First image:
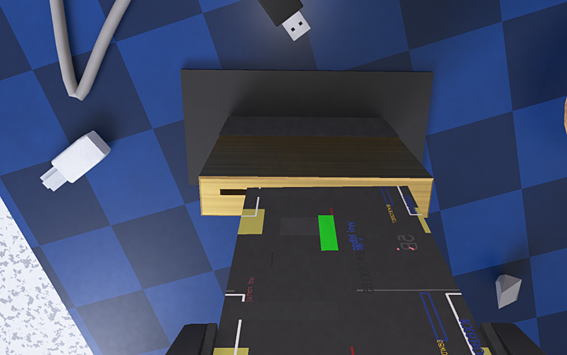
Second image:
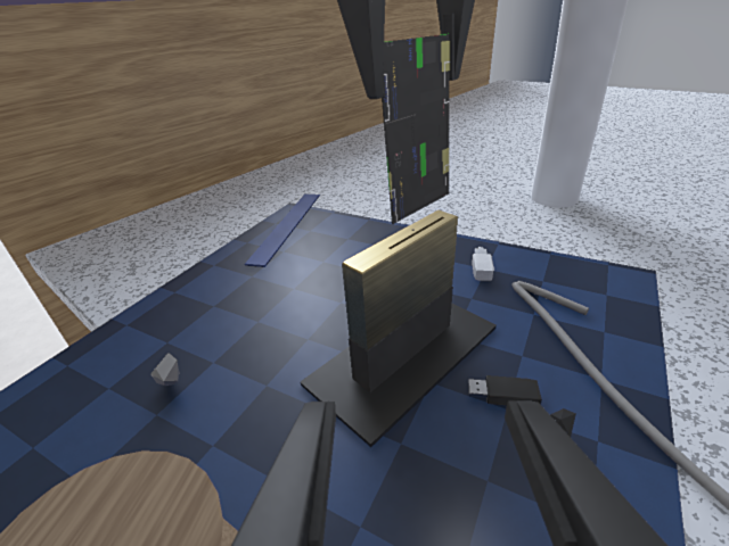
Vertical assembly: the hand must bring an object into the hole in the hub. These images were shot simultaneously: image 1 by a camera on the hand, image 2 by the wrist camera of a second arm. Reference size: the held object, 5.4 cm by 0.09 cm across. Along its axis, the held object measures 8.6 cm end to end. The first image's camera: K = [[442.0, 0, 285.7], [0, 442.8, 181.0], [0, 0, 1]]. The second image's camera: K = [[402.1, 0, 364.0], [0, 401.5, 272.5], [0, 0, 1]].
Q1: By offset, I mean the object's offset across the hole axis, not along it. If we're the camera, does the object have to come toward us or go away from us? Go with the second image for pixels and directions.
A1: away from us
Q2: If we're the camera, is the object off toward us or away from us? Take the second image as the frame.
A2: toward us
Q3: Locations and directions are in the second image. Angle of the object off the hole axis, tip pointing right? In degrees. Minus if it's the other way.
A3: 4
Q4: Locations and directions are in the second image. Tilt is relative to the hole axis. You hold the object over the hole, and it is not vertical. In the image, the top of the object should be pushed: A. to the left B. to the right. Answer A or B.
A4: B
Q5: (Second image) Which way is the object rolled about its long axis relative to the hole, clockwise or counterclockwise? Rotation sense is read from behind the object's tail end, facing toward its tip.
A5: Counterclockwise
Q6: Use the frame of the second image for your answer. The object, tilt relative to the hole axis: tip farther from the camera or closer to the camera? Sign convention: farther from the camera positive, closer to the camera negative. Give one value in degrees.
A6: -4
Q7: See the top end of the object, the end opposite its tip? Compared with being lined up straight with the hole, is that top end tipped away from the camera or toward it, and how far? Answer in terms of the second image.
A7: Away from the camera, 4 degrees.
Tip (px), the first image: [327, 187]
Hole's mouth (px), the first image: [289, 192]
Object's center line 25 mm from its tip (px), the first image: [332, 228]
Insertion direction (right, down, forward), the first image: [0.00, -0.37, 0.93]
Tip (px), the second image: [422, 208]
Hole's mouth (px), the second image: [418, 232]
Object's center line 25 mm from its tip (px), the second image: [420, 165]
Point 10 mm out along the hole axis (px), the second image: [418, 218]
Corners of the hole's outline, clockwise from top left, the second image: [387, 248], [442, 216], [445, 217], [390, 249]
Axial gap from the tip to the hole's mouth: 2.52 cm
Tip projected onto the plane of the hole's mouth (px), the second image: [421, 245]
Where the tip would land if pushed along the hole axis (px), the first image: [321, 162]
